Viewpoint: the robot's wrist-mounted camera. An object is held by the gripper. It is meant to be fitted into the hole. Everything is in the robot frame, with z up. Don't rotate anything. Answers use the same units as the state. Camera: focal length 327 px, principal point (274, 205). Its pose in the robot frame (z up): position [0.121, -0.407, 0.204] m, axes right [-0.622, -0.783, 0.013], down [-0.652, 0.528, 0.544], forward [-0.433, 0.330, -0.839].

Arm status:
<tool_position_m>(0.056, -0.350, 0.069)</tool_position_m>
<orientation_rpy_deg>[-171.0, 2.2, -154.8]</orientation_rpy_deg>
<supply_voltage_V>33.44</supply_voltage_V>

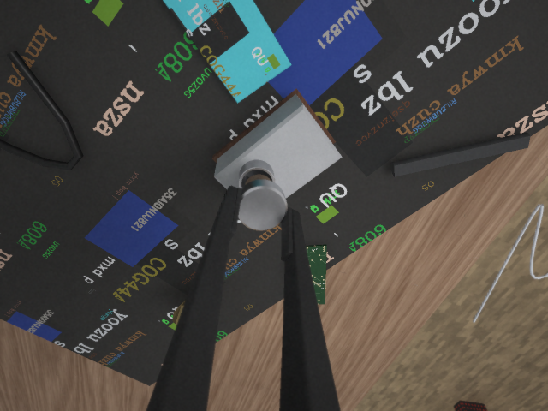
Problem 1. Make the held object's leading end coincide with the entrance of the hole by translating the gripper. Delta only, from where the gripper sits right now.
(0.001, 0.001, -0.004)
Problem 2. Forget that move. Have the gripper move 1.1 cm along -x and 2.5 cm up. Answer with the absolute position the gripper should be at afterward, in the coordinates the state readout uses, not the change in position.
(0.045, -0.350, 0.094)
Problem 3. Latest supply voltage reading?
33.44 V
